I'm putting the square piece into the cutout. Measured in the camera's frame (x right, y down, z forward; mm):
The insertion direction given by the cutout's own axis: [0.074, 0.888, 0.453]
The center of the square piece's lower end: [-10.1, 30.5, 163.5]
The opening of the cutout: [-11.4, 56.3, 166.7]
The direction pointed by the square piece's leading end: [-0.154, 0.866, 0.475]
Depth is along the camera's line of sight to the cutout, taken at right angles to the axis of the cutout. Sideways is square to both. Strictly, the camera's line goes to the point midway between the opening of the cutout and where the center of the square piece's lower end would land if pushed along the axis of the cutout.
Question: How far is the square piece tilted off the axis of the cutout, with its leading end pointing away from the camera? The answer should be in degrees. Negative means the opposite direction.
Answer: 4
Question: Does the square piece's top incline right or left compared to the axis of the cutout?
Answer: right
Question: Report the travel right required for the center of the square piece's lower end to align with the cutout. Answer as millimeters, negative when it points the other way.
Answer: -4.4
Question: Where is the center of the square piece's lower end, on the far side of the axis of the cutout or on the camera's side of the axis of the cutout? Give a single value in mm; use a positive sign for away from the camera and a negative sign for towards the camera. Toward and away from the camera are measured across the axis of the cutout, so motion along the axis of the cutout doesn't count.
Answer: 8.3
